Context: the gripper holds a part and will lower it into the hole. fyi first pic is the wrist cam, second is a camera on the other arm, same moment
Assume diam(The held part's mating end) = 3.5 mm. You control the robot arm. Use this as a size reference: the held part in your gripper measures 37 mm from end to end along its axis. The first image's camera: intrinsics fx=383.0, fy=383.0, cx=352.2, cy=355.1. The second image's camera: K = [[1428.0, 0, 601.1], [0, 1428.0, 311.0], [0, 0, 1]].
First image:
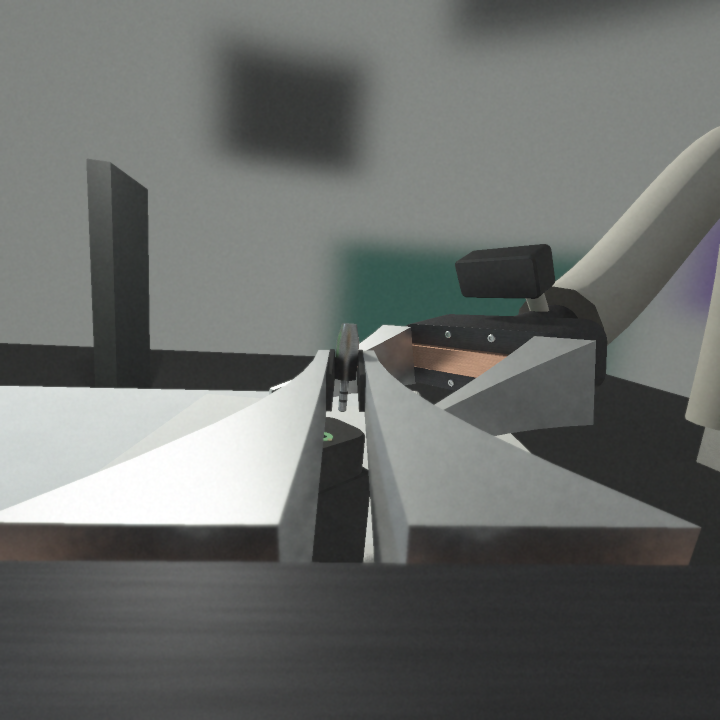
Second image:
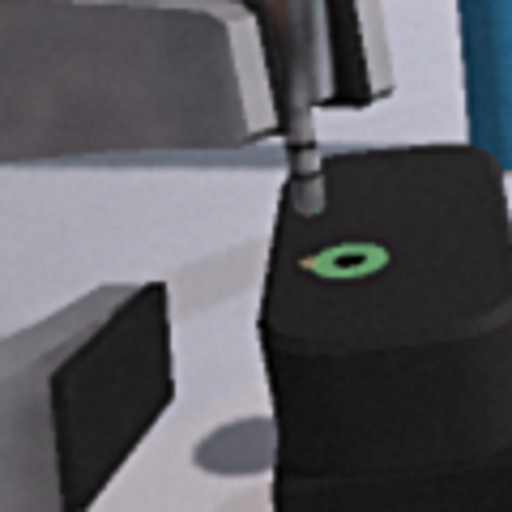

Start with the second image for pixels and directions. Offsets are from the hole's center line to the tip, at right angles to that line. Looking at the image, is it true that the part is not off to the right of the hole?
Yes
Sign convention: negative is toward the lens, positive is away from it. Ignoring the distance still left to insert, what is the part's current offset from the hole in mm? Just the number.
-7
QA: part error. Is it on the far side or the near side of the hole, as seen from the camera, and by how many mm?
Near side, 7 mm
